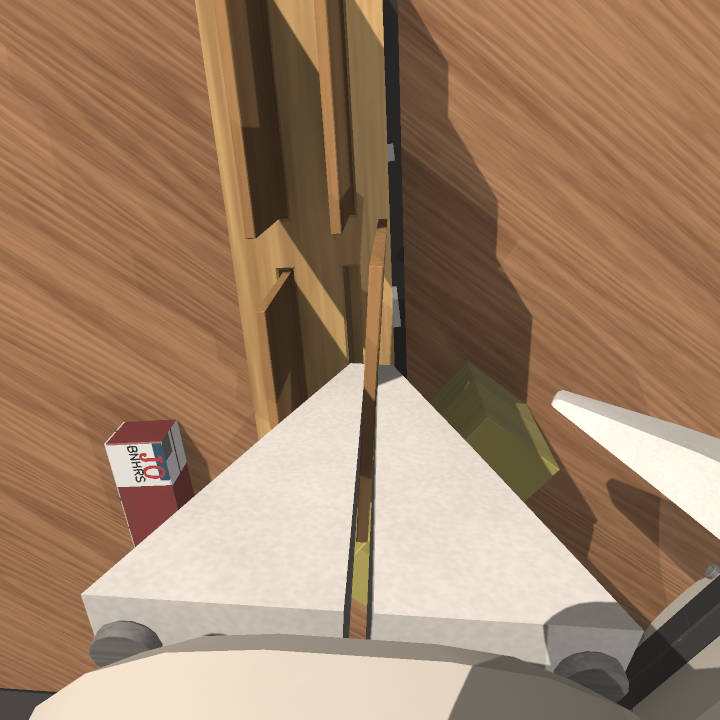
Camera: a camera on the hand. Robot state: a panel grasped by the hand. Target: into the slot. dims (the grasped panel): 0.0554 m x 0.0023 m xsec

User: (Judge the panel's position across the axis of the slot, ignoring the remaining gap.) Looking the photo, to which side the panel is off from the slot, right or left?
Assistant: Right

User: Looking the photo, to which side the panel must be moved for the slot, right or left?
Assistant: Left

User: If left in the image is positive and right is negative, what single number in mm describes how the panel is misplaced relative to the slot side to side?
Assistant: -5 mm

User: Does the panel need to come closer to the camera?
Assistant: No.

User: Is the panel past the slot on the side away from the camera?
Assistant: No

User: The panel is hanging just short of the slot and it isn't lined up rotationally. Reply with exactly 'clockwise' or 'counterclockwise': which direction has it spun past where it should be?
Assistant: clockwise

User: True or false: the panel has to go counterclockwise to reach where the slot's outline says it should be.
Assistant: True.
